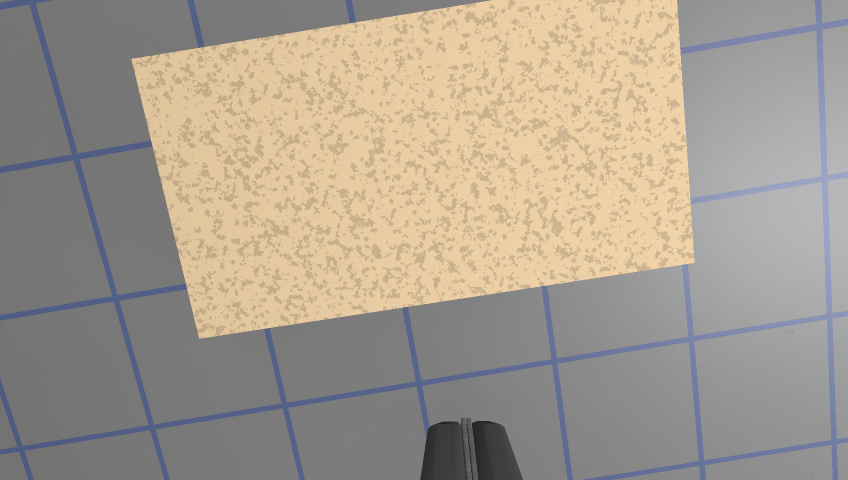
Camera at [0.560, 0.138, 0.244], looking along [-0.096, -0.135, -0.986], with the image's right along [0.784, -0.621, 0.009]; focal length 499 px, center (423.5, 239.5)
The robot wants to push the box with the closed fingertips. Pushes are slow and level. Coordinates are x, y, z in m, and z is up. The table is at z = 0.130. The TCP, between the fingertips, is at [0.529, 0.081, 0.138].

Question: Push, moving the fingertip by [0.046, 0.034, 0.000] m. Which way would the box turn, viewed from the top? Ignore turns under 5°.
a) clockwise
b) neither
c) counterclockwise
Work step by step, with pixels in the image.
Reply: The push goes from [465, 435] to [537, 194].
In the image, it goes mostly up.
The center of mass is at [423, 163].
The push's line passes right of the center of mass.
Pushing up, right of the center of mass, turns it counterclockwise.
Answer: c

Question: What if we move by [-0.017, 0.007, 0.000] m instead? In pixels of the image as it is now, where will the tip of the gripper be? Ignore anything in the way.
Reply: [387, 457]

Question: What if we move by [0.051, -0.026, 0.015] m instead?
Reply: [757, 422]
